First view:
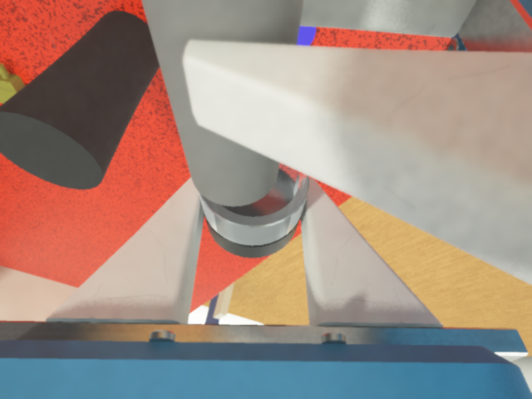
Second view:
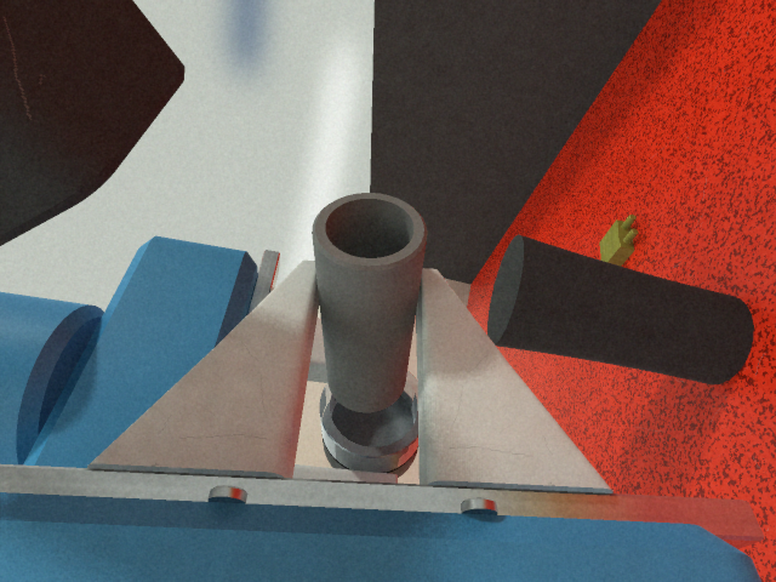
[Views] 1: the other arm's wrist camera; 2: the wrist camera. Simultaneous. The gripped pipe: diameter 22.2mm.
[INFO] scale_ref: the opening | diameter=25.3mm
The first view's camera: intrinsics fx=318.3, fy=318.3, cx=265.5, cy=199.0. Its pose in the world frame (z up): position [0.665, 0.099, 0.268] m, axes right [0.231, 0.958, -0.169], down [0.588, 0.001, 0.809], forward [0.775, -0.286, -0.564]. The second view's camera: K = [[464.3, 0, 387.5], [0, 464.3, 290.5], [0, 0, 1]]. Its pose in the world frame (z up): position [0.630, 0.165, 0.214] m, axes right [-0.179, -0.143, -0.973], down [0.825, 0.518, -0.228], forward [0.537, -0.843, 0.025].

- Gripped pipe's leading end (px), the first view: (234, 167)
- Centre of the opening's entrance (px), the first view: (253, 176)
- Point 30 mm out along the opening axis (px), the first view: (256, 89)
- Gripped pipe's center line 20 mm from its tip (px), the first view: (231, 110)
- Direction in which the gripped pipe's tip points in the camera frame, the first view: [-0.05, 0.49, 0.87]
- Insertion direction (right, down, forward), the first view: [-0.05, 0.51, 0.86]
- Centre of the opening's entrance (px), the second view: (373, 404)
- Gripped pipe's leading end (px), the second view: (366, 376)
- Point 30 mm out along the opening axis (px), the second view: (379, 345)
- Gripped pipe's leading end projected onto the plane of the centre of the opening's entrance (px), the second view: (366, 388)
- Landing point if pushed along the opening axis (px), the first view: (235, 183)

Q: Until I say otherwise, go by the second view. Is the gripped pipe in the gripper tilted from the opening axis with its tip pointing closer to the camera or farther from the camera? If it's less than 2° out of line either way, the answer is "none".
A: none

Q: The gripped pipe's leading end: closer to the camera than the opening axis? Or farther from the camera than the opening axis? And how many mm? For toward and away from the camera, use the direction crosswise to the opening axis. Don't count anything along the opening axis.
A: 4.9 mm farther

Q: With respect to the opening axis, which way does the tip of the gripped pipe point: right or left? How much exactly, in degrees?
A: 1° right

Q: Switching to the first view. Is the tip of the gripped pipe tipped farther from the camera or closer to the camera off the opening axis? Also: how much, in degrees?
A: 1° farther

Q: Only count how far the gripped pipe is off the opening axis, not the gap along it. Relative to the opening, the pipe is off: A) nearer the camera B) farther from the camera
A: A

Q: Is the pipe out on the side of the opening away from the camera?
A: No
